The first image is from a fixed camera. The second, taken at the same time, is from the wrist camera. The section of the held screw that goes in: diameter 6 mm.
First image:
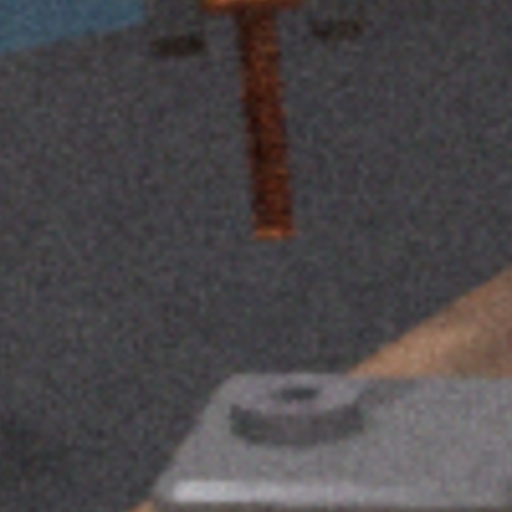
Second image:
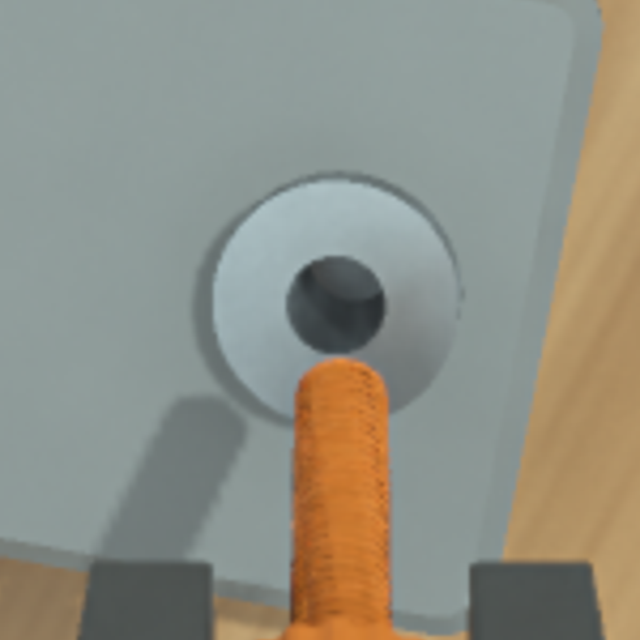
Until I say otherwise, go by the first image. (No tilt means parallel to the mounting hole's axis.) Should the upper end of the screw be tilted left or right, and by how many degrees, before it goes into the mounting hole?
Right, 3 degrees
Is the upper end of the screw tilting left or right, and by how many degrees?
Left, 3 degrees
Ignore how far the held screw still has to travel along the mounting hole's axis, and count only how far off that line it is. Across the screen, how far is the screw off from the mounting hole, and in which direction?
1.6 mm to the left
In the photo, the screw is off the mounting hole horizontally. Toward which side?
The left side
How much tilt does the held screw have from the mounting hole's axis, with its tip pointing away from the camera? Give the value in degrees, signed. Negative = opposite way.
-24
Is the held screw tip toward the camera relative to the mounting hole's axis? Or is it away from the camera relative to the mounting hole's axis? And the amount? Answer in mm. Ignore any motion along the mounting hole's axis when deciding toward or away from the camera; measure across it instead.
Away, 2.0 mm
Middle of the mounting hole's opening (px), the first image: (294, 394)
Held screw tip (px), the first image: (275, 237)
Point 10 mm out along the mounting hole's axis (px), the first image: (291, 321)
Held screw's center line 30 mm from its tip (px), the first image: (255, 12)
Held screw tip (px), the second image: (341, 395)
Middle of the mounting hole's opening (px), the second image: (335, 305)
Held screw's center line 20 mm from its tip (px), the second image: (341, 595)
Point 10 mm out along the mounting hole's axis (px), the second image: (326, 332)
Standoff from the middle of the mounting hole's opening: 21.0 mm
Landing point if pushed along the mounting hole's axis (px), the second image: (360, 333)
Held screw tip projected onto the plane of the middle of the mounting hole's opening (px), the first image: (282, 390)
